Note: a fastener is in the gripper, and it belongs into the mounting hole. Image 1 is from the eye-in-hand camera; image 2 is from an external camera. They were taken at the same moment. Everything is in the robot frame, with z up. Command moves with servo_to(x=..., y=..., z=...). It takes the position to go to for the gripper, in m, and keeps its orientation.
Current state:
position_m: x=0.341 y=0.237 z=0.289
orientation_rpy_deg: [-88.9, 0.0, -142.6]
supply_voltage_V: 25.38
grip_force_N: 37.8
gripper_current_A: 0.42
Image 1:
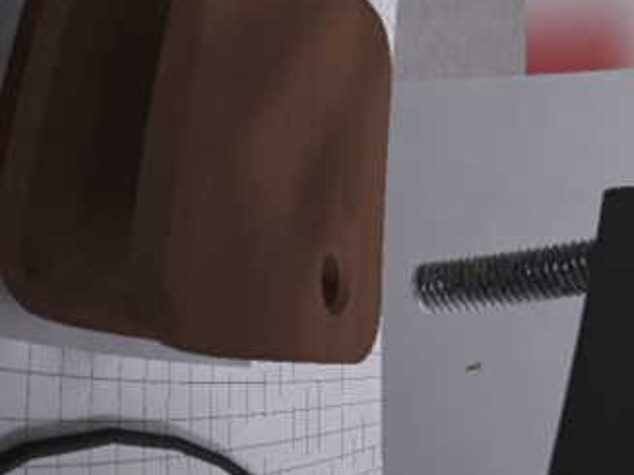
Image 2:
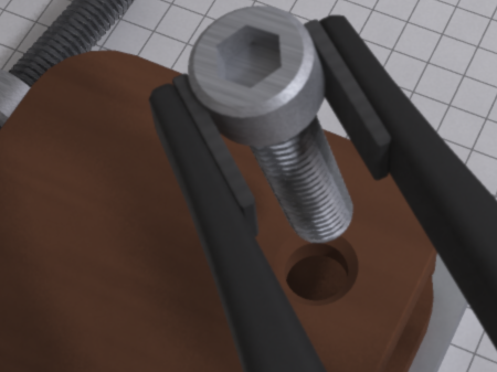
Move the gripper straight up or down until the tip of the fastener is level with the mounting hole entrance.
servo_to(x=0.341, y=0.237, z=0.269)

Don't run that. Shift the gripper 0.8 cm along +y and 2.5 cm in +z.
servo_to(x=0.341, y=0.245, z=0.314)
